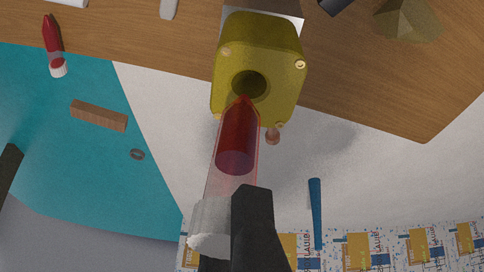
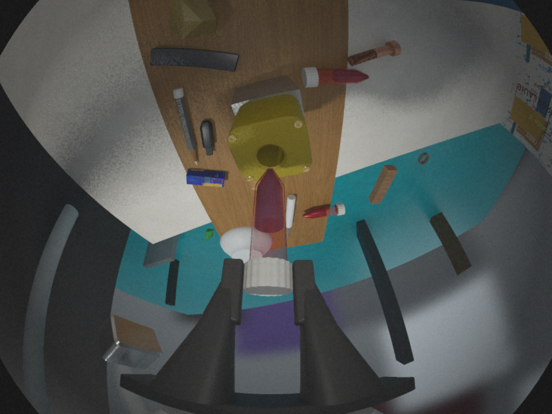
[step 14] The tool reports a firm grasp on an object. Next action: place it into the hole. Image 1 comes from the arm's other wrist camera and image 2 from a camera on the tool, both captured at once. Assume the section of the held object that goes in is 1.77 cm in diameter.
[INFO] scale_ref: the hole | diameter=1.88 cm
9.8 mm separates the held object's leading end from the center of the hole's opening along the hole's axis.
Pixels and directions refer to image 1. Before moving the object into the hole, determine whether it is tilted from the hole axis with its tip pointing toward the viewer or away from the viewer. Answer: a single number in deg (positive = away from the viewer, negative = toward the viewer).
+1.2
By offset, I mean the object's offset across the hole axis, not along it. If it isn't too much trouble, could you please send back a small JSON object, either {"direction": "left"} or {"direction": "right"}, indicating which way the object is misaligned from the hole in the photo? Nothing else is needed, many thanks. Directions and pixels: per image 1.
{"direction": "left"}
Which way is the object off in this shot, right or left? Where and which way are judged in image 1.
It's off to the left.
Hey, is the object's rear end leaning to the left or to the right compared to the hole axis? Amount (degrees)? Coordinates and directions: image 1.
2.8° left
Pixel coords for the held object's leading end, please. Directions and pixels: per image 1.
(244, 97)
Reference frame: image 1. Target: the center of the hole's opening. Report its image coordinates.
(248, 87)
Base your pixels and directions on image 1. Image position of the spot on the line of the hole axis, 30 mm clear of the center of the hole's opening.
(247, 127)
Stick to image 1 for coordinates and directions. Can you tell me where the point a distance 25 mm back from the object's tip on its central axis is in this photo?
(238, 132)
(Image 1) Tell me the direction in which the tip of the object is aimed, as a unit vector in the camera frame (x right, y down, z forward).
[0.09, -0.70, 0.71]
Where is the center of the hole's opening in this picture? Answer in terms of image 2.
(270, 158)
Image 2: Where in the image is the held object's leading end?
(270, 169)
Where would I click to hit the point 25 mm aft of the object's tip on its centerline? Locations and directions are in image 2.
(269, 200)
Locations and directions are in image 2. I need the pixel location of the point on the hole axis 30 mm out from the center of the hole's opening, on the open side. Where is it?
(269, 189)
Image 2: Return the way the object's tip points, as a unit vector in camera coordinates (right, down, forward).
[0.00, -0.80, 0.60]
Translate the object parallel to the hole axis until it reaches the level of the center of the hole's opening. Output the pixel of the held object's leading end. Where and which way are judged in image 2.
(270, 160)
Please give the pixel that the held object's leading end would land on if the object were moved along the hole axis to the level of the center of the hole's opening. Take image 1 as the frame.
(244, 86)
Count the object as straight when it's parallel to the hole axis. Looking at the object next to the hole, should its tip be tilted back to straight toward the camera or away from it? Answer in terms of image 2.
Its tip should be tilted back away from the camera.
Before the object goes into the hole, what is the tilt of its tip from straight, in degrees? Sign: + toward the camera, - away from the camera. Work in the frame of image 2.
+3.1°
